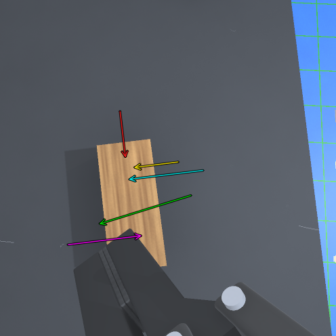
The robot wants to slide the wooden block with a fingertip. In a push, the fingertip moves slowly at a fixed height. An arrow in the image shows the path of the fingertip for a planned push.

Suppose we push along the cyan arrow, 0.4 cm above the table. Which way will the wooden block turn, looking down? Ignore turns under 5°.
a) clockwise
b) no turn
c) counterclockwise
c
